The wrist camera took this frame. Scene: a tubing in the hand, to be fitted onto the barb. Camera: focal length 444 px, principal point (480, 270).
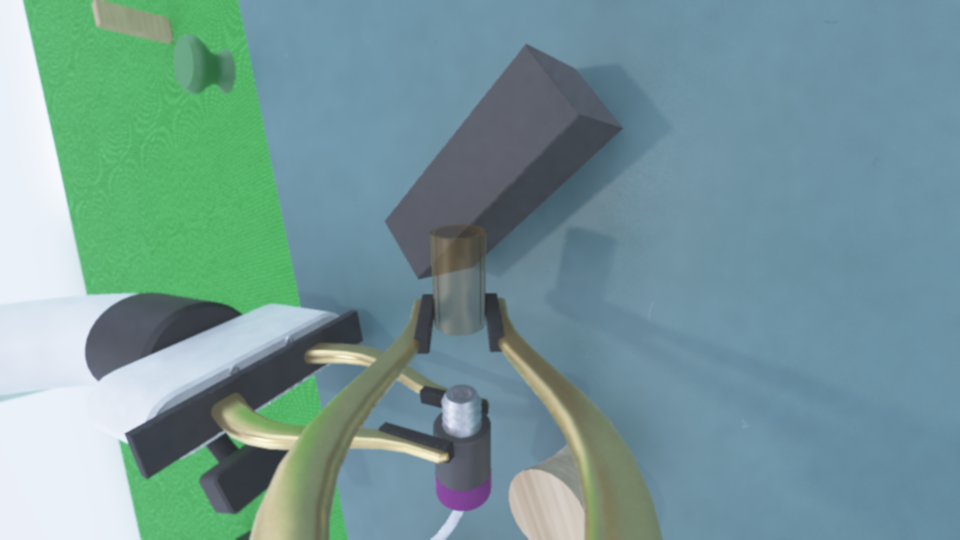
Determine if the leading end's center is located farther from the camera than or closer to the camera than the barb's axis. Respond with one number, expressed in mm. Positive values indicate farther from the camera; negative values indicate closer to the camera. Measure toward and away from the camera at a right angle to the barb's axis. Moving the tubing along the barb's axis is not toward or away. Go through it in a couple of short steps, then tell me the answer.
Leading end at (460, 323), barb at (461, 393)
Gap along the axis ≈ 27.8 mm
Pushed straight on, it lands at (461, 382)
Its miss has a component of 11.5 px farther from the camera
Scale that way ≈ 1.48 px/mm
Offset = 11.5 / 1.48 = 7.8 mm
So: 7.8
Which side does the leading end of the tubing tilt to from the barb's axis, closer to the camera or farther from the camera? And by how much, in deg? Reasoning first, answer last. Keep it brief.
If it were straight, the tubing would be seen about 62° from end-on
It's seen about 62° from end-on
Its back end leans 62 - 62 = 0°
So: 0°
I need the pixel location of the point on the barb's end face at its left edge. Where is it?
(445, 394)
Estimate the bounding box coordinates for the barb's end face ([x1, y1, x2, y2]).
[445, 384, 476, 403]
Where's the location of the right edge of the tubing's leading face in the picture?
(485, 322)
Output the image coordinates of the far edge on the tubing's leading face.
(459, 311)
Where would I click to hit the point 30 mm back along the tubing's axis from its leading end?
(458, 251)
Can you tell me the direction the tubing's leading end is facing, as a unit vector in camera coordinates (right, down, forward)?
[0.00, 0.93, 0.36]
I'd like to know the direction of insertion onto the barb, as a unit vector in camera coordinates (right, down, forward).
[0.00, 0.93, 0.36]
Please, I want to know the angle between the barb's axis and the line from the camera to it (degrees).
53°
